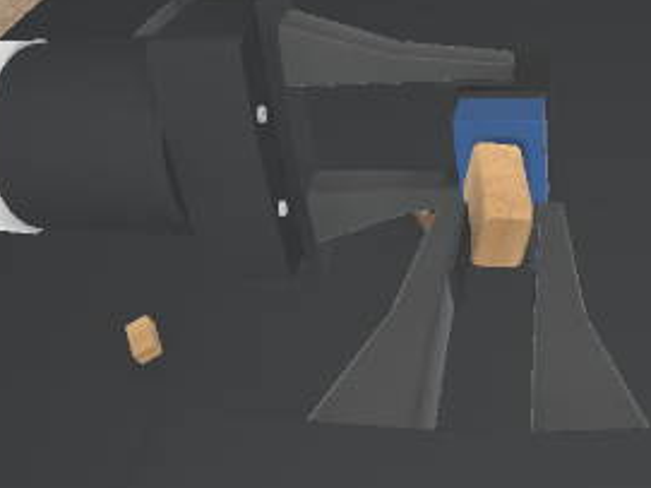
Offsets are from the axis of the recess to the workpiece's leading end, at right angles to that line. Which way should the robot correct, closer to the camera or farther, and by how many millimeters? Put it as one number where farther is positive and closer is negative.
+14.4 mm
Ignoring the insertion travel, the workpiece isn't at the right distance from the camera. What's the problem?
It's too close to the camera.
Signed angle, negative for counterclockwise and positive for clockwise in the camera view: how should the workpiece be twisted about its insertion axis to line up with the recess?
-16°
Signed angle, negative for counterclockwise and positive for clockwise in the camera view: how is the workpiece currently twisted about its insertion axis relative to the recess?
16°
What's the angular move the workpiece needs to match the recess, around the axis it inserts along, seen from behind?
16 degrees counterclockwise
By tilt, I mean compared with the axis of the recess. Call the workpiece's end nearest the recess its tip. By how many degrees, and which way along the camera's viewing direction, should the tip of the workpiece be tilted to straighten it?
9° away from the camera
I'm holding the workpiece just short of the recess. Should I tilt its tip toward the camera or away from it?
Away from the camera.
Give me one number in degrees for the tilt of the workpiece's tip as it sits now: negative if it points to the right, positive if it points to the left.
+13°
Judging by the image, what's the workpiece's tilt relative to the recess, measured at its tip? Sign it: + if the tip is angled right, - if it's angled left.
-13°
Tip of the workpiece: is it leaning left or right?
Left.
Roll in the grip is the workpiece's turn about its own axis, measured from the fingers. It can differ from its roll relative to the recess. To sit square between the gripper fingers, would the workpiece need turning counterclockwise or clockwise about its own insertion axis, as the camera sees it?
Counterclockwise
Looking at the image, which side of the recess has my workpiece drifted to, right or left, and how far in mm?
Left, 2.8 mm
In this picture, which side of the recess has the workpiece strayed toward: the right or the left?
It has strayed toward the left.
